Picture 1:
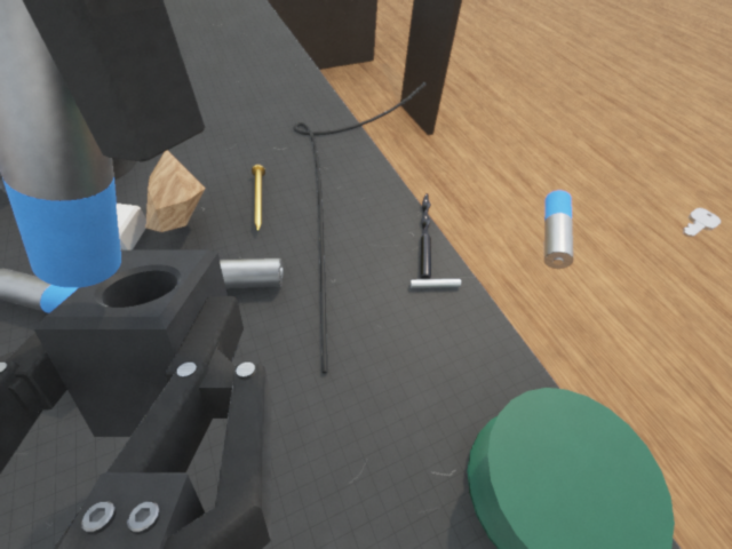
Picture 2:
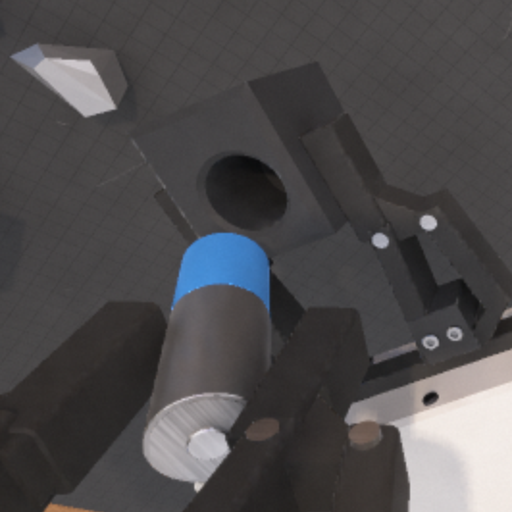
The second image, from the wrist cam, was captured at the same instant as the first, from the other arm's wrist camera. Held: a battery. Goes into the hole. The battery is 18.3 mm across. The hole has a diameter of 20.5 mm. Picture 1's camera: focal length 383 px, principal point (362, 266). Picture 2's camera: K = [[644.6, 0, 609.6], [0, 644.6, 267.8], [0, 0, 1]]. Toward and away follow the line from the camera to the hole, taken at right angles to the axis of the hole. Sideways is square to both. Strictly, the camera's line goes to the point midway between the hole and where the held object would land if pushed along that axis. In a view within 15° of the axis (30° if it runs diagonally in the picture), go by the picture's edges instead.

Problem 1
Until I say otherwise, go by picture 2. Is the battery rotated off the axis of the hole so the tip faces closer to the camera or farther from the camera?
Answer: Farther

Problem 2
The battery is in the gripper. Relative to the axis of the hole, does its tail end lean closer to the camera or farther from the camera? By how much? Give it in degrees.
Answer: 17.9 deg closer

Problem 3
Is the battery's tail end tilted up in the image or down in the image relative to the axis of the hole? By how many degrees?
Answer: 16.7 deg down

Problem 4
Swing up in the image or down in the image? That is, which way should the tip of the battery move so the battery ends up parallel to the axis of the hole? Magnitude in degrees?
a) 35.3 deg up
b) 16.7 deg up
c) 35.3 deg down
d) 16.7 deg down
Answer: d
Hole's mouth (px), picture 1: (139, 284)
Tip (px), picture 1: (78, 260)
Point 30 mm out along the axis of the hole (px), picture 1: (105, 187)
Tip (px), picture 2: (226, 266)
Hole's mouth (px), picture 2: (243, 195)
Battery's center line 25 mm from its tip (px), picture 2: (221, 318)
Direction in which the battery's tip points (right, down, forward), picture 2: [-0.43, -0.44, 0.79]
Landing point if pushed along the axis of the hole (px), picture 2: (256, 243)
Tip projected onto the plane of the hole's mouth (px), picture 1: (100, 309)
